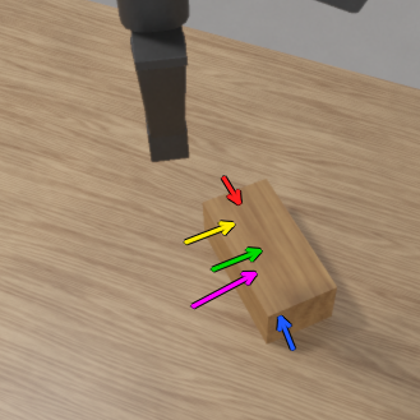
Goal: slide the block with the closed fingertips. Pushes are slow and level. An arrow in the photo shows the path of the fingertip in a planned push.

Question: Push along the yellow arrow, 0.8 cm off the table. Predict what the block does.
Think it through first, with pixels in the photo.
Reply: The push goes from [186, 242] to [232, 224].
In the photo, it goes mostly right.
The center of mass is at [266, 258]. Projected to the push's height, it's at [266, 268].
The push's line passes above the center of mass.
Pushing right, above the center of mass, turns it clockwise.
Answer: It slides, and turns clockwise by about 25° (seen from above).
